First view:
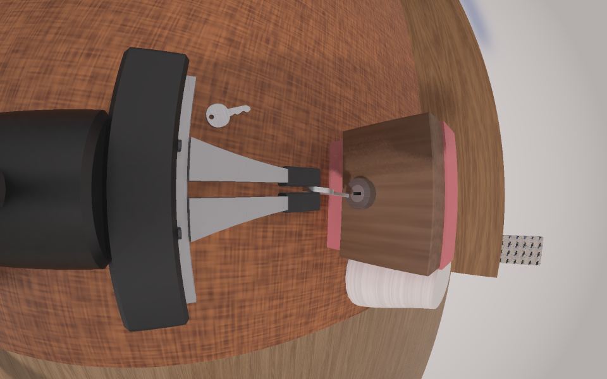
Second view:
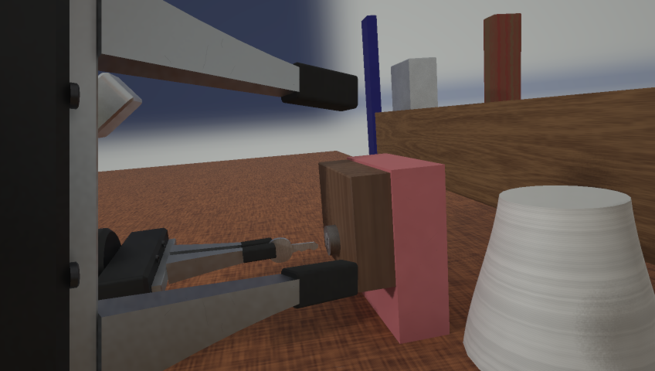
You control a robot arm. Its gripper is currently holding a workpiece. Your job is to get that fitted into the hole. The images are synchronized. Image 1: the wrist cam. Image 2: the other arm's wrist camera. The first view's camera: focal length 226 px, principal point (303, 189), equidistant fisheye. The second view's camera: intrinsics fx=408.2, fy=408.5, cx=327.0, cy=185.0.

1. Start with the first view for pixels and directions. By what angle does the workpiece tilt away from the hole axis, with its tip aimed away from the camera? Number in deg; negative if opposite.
0
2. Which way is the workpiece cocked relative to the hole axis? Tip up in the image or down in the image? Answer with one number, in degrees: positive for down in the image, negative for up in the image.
4
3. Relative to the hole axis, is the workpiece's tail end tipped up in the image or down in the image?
Up
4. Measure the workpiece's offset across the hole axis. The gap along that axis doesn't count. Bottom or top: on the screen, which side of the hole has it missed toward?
bottom
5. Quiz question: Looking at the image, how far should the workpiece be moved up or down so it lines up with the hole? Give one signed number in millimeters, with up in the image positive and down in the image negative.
+2.1 mm
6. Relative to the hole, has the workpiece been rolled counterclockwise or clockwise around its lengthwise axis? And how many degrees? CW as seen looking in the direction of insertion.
Unclear from this view: probably between 11 degrees clockwise and 17 degrees counterclockwise. A closer look or another angle would help.
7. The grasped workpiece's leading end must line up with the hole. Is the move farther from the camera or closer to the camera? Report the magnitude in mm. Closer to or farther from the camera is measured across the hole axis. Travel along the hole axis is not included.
Closer, 2.4 mm
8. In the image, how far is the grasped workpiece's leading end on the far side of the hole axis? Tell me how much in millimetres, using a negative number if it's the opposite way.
2.4
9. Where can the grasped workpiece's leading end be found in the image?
(347, 195)
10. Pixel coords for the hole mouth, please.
(357, 193)
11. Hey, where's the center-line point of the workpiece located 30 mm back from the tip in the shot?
(317, 190)
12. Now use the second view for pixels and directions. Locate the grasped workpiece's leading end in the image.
(318, 245)
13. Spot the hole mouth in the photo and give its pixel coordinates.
(327, 240)
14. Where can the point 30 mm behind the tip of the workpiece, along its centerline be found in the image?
(279, 250)
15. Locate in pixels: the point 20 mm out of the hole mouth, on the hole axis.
(301, 244)
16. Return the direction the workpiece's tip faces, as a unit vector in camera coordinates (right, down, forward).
[0.99, -0.09, 0.13]
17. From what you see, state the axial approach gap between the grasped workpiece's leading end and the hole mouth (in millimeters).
7.9 mm
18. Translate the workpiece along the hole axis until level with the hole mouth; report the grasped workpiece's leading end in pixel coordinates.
(328, 244)
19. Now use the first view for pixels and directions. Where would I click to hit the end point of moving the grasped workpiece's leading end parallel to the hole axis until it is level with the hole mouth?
(354, 196)
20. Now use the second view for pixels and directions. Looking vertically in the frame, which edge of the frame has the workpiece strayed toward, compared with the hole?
The bottom edge
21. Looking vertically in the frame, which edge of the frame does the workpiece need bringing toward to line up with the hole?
The top edge
